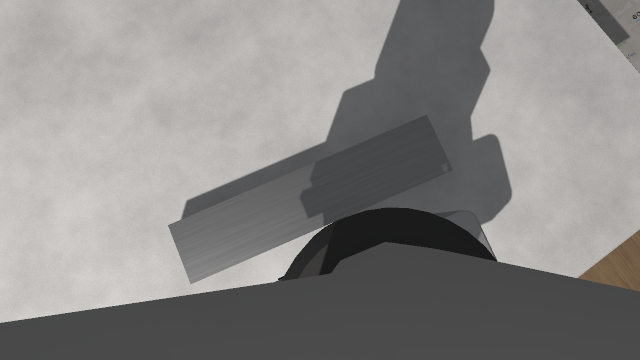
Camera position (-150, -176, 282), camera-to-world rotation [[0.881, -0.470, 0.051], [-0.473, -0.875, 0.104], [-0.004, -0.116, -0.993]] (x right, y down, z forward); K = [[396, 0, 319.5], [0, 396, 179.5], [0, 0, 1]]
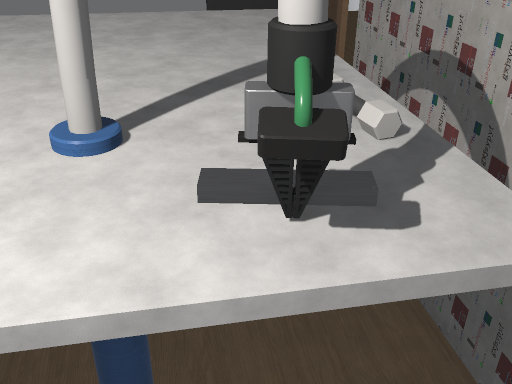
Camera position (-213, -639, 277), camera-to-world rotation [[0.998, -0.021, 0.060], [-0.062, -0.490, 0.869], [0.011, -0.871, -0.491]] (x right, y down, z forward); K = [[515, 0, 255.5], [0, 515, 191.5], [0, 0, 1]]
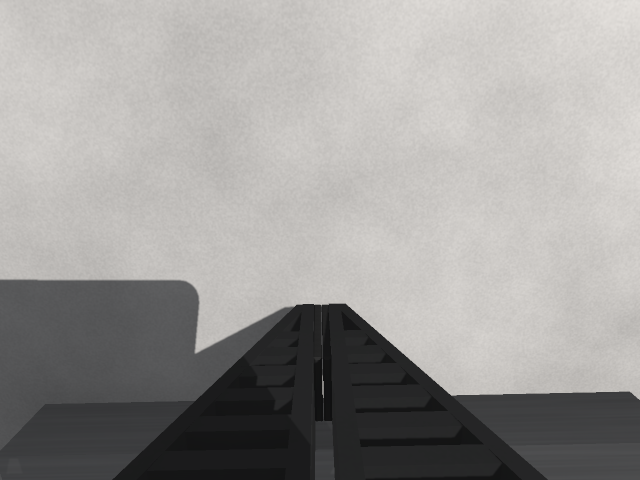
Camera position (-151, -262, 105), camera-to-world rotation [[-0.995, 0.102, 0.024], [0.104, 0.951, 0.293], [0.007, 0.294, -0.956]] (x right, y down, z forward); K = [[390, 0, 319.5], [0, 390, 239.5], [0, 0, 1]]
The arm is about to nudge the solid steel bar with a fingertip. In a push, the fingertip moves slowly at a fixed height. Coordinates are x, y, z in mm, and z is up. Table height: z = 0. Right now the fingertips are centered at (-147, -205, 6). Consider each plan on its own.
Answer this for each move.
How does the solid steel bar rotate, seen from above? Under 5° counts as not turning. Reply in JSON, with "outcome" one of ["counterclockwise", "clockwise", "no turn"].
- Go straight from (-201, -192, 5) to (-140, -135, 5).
{"outcome": "clockwise"}
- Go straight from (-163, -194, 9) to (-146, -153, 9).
{"outcome": "no turn"}
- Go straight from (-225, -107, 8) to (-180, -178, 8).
{"outcome": "counterclockwise"}
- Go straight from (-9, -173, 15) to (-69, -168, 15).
{"outcome": "no turn"}
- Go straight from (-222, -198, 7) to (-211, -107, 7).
{"outcome": "clockwise"}
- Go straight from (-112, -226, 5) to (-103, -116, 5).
{"outcome": "counterclockwise"}
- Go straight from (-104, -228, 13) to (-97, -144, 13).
{"outcome": "counterclockwise"}
